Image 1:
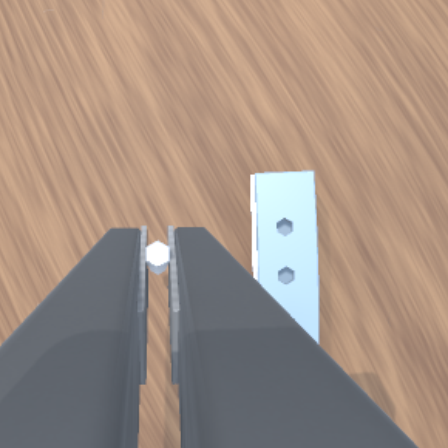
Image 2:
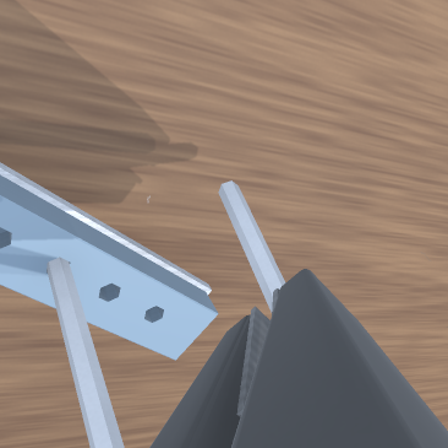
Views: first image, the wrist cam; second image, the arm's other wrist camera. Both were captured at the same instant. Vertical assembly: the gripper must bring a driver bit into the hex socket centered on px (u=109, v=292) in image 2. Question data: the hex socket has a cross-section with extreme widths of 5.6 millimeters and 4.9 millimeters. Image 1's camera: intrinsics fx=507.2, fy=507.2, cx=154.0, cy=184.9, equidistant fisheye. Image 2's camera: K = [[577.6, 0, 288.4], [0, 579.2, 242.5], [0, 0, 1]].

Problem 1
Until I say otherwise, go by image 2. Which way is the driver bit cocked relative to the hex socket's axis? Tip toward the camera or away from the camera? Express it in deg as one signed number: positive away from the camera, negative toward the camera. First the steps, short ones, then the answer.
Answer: Tip at [228, 188]
30 mm back along its center line: [269, 276]
If it were straight, that would be at [282, 256]
The difference has a component of 12.7 px away from the camera
At about 3.65 px/mm, that's 12.7 / 3.65 = 3.5 mm
Its rear end leans asin(3.5 / 30) = 7° that way, so its tip points toward the camera
So: -7

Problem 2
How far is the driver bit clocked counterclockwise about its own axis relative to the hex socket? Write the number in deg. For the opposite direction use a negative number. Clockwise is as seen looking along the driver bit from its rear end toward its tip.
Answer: 0

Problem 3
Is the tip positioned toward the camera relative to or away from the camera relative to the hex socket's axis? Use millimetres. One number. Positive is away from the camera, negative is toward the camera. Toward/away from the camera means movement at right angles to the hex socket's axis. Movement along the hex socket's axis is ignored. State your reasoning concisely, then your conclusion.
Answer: Tip at [228, 188], hex socket at [109, 292]
Gap along the axis ≈ 2.5 mm
Pushed straight in, it lands at [224, 183]
Its miss has a component of 41.8 px toward the camera
Scale that way ≈ 3.38 px/mm
Offset = 41.8 / 3.38 = 12.4 mm
So: -12.4

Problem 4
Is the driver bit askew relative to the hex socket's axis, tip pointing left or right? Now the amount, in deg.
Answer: 8° right

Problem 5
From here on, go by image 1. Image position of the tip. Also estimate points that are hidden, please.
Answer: [157, 266]

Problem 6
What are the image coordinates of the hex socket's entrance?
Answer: [286, 275]

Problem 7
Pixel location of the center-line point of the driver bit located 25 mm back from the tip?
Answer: [157, 262]

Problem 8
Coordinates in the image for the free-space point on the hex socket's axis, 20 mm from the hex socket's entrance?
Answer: [292, 278]

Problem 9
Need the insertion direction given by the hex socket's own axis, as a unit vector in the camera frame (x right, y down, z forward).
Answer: [0.18, 0.14, 0.97]

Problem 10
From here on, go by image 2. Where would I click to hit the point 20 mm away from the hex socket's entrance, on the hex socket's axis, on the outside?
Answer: [129, 345]

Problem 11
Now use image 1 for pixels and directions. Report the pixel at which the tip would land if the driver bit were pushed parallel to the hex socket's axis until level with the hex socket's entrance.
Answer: [159, 266]

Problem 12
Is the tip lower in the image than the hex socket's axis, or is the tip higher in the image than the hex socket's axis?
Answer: higher

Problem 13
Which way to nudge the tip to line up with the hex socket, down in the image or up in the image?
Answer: down
